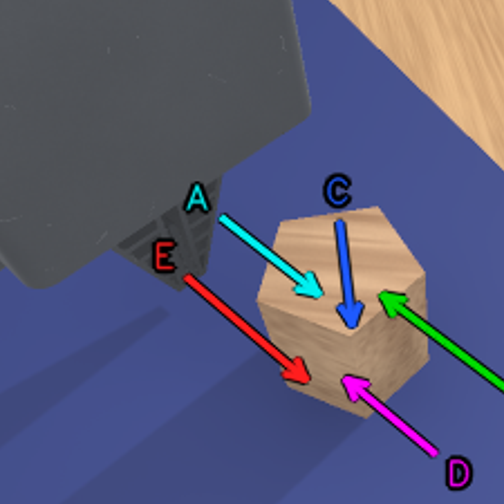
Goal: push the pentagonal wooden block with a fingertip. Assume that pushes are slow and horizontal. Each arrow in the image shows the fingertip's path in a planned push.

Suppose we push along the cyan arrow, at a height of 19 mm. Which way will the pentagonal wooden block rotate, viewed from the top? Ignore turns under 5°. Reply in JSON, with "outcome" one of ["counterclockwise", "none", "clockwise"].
{"outcome": "none"}
